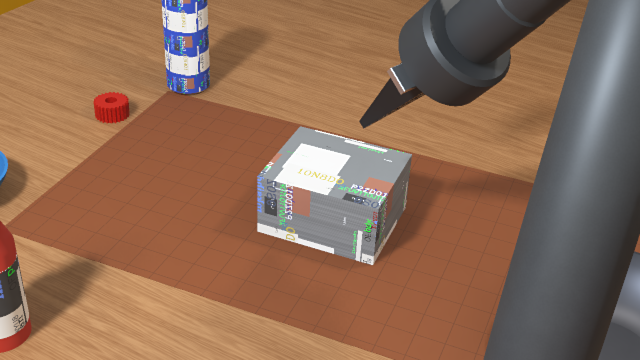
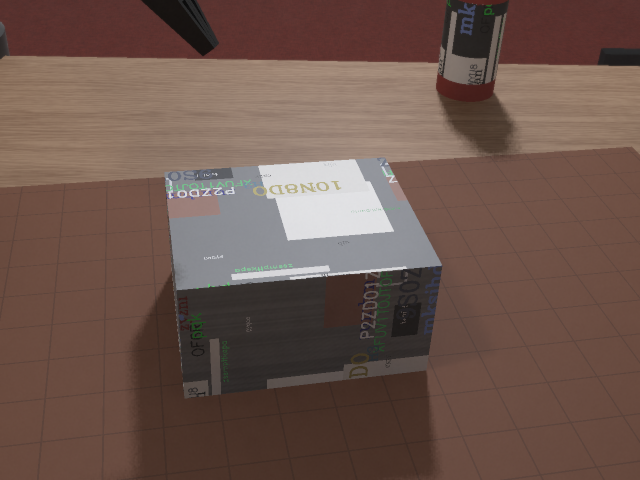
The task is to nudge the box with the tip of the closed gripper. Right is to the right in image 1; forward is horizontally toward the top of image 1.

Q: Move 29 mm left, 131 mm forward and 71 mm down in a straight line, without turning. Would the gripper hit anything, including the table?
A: No.
